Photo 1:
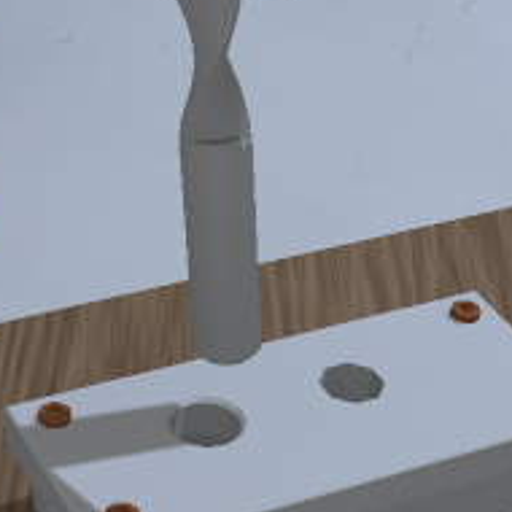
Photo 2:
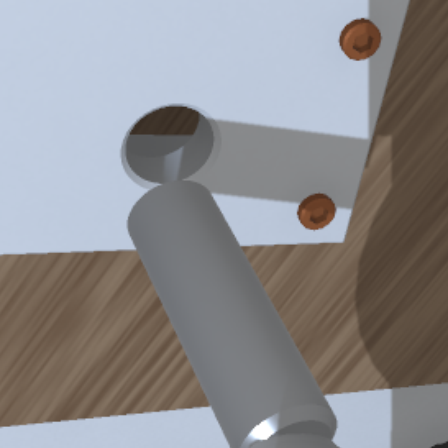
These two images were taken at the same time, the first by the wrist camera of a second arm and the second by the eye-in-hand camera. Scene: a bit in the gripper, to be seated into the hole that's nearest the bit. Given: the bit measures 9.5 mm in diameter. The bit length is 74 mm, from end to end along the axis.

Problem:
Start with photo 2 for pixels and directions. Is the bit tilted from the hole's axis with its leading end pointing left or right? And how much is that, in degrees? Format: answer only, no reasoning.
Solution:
Left, 1°
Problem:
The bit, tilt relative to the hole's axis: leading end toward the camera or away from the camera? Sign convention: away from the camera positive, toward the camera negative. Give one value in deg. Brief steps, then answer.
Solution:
If it were straight, the bit would be seen about 38° from end-on
It's seen about 45° from end-on
Its rear end leans 45 - 38 = 7° away from the camera, so its leading end points toward the camera
So: -7
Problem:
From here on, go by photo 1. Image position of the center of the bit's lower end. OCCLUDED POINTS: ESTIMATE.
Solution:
(228, 350)
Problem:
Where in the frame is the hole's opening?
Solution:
(205, 421)
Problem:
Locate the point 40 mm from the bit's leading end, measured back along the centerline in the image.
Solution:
(212, 84)
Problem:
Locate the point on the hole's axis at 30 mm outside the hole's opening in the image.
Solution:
(218, 242)
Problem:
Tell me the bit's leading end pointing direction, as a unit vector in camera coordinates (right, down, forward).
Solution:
[0.04, 0.81, 0.59]
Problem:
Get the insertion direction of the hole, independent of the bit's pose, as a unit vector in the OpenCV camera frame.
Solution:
[-0.07, 0.78, 0.63]
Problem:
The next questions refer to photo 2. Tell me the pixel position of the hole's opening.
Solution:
(171, 148)
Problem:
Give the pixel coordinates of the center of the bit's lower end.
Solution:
(168, 210)
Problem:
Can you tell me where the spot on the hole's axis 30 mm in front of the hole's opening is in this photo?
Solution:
(256, 313)
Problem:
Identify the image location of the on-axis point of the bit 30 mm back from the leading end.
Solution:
(277, 421)
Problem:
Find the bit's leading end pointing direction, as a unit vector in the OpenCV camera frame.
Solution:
[-0.43, -0.64, 0.63]
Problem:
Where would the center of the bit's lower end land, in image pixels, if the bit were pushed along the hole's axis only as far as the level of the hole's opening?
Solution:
(142, 155)
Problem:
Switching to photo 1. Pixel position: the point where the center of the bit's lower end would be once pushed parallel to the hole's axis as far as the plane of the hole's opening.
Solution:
(223, 412)
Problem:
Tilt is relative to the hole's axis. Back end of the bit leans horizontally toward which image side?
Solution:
Left
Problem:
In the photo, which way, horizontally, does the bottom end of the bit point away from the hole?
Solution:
Right
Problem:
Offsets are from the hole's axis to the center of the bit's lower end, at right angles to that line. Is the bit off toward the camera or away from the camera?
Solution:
away from the camera
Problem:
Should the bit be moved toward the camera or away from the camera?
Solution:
toward the camera
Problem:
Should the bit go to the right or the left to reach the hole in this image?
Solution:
The left
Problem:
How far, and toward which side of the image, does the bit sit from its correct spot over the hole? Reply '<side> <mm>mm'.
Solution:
right 2.4mm
